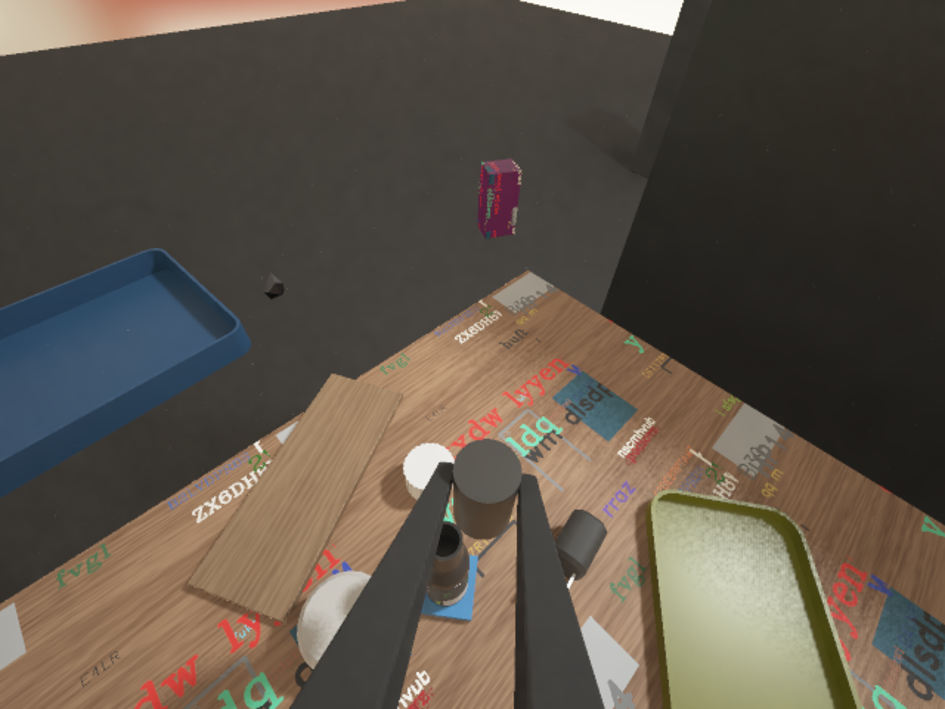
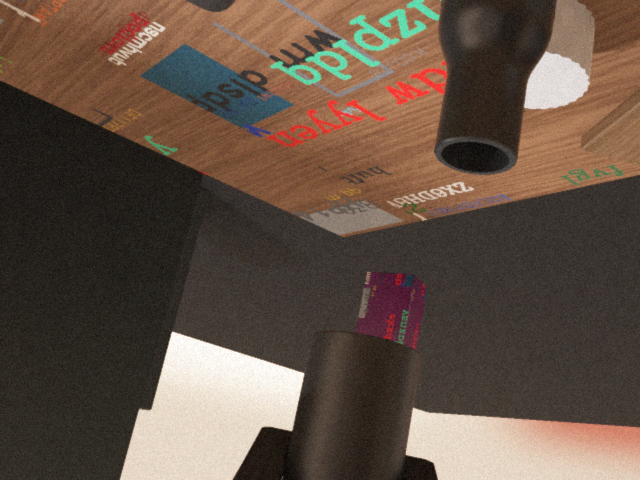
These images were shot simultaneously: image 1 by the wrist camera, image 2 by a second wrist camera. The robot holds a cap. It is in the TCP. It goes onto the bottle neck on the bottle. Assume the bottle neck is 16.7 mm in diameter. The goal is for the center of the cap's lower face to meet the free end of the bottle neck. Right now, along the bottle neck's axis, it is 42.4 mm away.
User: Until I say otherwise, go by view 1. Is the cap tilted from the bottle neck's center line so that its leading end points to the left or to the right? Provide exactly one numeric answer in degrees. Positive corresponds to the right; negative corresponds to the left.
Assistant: 0

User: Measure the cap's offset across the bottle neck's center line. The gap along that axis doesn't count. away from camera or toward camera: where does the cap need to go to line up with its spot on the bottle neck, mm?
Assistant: away from camera, 2.8 mm

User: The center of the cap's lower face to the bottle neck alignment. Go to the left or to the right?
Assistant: left

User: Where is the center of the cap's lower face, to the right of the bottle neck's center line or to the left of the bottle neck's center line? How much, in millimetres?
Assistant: 14.5 mm right
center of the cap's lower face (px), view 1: (482, 510)
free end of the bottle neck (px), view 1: (443, 540)
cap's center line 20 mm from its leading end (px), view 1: (485, 486)
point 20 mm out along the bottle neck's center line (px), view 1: (443, 523)
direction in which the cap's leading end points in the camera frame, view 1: [-0.03, 0.66, 0.75]
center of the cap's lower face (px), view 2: (366, 345)
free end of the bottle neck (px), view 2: (474, 157)
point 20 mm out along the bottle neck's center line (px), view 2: (461, 249)
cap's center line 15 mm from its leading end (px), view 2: (351, 427)
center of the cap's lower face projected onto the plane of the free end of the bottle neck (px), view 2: (403, 142)
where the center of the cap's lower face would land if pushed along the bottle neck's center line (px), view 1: (477, 547)

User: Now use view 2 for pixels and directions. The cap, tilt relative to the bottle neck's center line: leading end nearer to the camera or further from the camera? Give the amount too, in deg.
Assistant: 0 degrees

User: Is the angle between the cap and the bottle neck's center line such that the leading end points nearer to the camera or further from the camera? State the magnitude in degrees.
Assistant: 0 degrees
